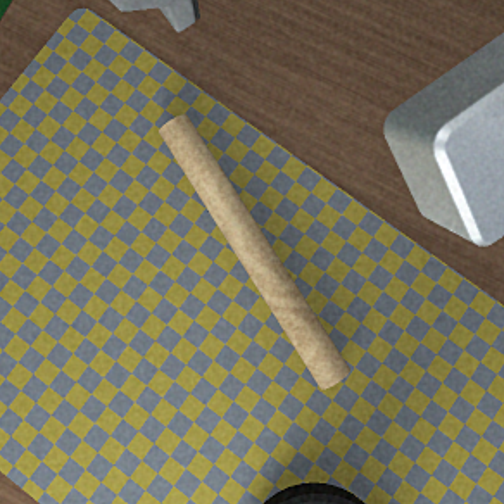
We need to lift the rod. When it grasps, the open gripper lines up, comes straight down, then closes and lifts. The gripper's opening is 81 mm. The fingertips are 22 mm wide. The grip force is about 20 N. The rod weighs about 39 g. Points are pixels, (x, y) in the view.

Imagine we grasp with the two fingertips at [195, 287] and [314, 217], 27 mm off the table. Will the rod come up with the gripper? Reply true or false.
false
